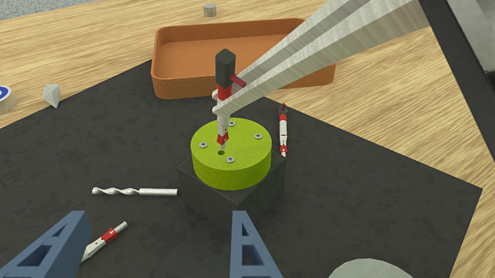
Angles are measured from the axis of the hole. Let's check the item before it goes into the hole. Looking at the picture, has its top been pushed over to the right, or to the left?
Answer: Right

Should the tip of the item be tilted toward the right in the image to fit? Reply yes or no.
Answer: yes

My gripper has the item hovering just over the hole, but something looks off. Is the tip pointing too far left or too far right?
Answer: Too far left.

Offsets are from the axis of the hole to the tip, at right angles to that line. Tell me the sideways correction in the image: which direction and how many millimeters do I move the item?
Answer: Left, 1.0 mm

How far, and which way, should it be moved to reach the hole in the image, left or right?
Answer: 1.0 mm left

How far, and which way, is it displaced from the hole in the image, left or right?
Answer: 1.0 mm right

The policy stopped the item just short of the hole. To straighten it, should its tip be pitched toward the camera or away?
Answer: Its tip should be pitched toward the camera.

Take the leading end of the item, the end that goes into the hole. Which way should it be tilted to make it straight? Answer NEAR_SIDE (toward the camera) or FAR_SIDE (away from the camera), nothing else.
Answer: NEAR_SIDE

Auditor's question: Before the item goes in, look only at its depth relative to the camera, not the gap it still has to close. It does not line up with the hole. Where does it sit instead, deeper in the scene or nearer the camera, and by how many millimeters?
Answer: Nearer the camera, 4.8 mm

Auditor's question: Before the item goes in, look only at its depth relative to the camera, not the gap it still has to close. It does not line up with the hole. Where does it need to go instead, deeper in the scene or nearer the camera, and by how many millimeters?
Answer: Deeper in the scene, 4.8 mm
